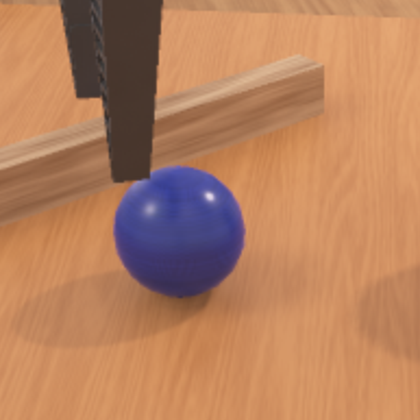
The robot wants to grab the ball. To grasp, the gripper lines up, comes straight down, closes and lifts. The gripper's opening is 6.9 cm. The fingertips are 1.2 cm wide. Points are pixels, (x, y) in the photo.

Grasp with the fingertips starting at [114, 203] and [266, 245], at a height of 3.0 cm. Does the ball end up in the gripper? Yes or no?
Yes
